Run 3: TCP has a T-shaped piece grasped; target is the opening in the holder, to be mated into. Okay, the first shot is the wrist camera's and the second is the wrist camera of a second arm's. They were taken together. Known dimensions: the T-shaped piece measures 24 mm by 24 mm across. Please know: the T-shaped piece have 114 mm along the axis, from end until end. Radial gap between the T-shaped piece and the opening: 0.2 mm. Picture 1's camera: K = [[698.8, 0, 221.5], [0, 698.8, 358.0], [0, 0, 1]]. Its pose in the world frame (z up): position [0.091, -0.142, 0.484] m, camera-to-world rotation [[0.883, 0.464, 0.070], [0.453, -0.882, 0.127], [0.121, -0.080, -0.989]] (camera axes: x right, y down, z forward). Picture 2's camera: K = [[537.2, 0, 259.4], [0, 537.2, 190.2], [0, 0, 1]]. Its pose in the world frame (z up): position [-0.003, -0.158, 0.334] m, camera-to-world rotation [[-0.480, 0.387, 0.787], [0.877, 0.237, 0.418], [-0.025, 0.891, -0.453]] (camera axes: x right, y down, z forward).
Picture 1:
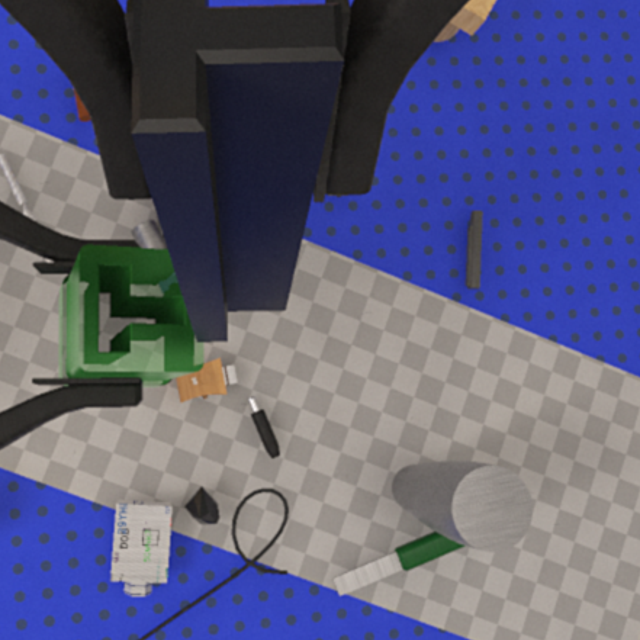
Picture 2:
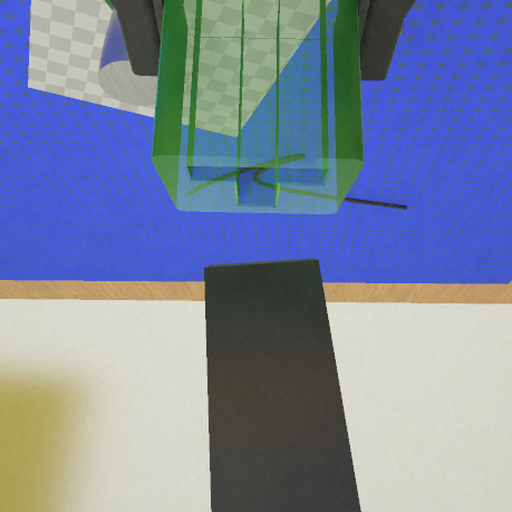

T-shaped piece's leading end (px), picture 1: (241, 299)
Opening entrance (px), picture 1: (142, 309)
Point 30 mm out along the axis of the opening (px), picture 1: (165, 290)
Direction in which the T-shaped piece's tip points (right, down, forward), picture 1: [0.03, 0.19, 0.98]
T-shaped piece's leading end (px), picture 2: (260, 284)
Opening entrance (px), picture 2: (257, 189)
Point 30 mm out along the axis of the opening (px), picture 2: (253, 351)
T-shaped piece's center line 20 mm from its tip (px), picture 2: (268, 372)
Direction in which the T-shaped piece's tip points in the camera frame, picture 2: [-0.09, -0.81, 0.58]
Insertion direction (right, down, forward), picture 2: [0.02, -0.96, 0.29]
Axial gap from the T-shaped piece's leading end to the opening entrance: 15 mm
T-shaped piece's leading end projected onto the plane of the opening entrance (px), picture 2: (261, 220)
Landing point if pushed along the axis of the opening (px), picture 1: (224, 308)
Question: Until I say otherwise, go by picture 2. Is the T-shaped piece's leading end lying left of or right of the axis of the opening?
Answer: Right
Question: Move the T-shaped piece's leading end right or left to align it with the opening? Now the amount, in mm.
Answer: 1 mm left
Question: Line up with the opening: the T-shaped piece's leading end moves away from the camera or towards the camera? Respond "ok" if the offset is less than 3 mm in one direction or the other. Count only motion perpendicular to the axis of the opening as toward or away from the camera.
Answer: Towards
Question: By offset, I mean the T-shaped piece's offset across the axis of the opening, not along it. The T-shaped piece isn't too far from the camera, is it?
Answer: Yes, it is.
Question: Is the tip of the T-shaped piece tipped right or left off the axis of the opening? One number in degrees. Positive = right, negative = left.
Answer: -5.9
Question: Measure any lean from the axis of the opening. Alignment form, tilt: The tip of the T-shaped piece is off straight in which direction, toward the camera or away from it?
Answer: The tip is off straight by 18.4° away from the camera.
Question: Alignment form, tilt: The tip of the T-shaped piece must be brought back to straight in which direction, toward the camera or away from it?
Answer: The tip must be brought back 18.4° toward the camera.
